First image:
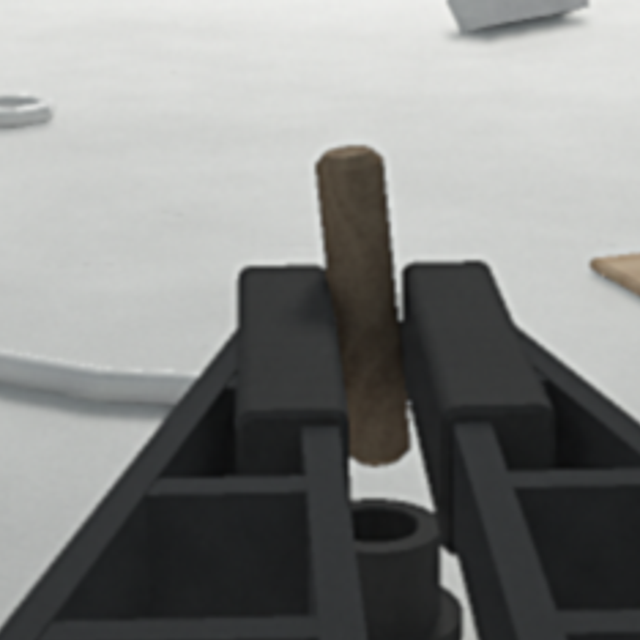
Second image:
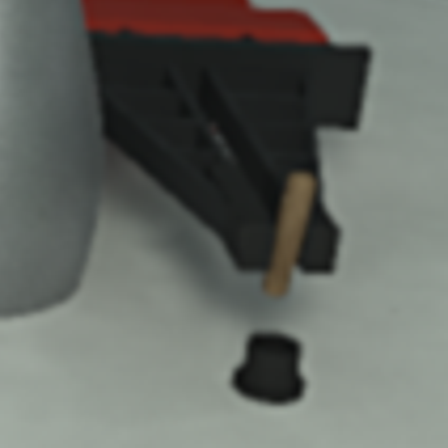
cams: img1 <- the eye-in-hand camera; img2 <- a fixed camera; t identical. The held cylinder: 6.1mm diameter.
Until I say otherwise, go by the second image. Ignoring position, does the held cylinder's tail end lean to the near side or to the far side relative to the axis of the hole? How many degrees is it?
2° to the far side
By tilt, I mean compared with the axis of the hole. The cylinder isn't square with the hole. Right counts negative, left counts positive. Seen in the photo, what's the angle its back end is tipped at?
-5°
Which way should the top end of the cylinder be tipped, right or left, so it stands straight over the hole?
It should be tipped left.
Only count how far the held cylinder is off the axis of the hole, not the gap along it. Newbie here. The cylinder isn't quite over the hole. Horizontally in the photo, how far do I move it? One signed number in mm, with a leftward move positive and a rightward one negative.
-2.1 mm
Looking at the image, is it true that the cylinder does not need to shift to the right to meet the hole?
No
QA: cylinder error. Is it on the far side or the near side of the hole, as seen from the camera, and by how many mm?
Far side, 6.3 mm
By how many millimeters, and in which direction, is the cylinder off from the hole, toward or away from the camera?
6.3 mm away from the camera
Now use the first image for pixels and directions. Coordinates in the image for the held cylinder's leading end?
[379, 458]
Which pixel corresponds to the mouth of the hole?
[374, 524]
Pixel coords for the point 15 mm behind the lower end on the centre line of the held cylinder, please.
[363, 299]
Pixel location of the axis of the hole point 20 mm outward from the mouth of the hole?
[372, 322]
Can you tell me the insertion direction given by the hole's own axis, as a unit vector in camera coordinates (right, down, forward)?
[0.03, 0.97, 0.23]
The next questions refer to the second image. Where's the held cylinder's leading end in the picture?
[273, 293]
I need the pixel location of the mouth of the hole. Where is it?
[274, 343]
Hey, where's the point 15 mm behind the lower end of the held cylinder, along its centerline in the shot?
[289, 232]
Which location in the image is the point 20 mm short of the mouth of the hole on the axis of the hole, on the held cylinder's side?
[288, 262]
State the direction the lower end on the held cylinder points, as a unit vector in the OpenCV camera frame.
[-0.18, 0.89, 0.41]
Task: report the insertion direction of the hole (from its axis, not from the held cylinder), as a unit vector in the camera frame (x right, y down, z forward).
[-0.10, 0.90, 0.43]
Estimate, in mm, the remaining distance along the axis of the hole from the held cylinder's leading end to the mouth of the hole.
9.3 mm
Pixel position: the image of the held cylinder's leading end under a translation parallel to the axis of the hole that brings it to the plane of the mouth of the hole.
[267, 330]
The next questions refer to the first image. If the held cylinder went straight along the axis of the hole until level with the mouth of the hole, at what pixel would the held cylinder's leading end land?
[380, 553]
